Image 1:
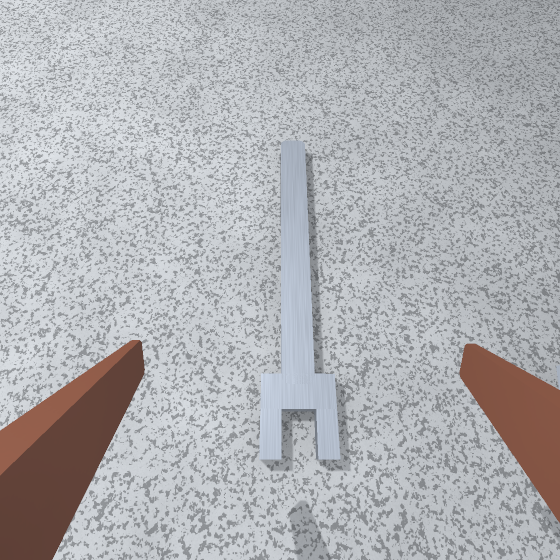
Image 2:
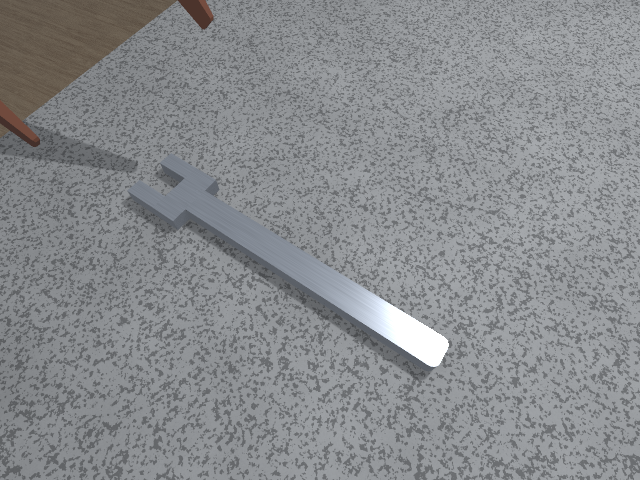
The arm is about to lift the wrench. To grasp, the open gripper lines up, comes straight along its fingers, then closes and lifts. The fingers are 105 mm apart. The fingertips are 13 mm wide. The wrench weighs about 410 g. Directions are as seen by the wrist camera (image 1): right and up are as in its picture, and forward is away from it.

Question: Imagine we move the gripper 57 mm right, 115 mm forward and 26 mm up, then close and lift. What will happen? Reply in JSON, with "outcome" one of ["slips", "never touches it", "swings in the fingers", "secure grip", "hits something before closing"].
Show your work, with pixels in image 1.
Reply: Open fingertips: (298, 278) and (460, 280)
Their height above the table: 7 mm
Way in: a finger hits the wrench at (295, 293).
Answer: {"outcome": "hits something before closing"}
